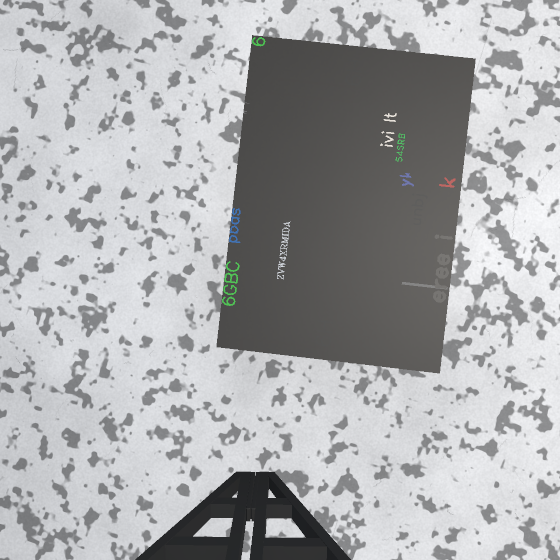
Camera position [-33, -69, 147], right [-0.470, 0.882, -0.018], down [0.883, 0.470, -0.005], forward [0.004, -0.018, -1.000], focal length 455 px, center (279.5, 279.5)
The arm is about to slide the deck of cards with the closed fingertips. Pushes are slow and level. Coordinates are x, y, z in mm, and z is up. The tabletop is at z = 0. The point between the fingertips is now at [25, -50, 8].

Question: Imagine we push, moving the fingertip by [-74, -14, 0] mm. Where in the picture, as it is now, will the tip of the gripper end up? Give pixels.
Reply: [327, 241]

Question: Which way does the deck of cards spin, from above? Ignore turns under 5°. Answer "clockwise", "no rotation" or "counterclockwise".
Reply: no rotation
